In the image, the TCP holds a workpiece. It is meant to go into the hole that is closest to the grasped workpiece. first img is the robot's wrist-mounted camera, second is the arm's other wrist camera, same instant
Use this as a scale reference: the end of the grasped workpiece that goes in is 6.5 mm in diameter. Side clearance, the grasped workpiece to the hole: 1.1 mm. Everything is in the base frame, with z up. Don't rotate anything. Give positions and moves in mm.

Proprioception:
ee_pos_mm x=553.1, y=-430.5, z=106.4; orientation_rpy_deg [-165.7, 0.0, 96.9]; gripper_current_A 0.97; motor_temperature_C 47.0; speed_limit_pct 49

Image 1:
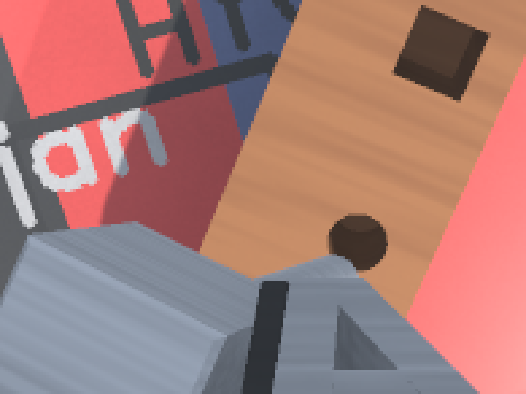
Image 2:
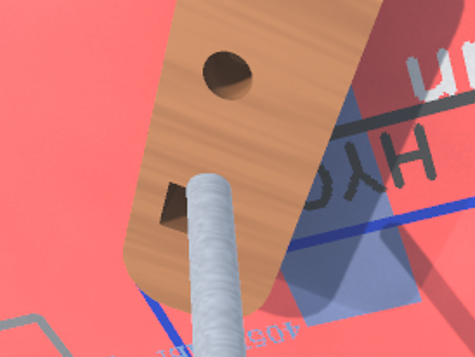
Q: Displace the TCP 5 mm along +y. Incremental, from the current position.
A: x=0.0, y=5.0, z=0.0
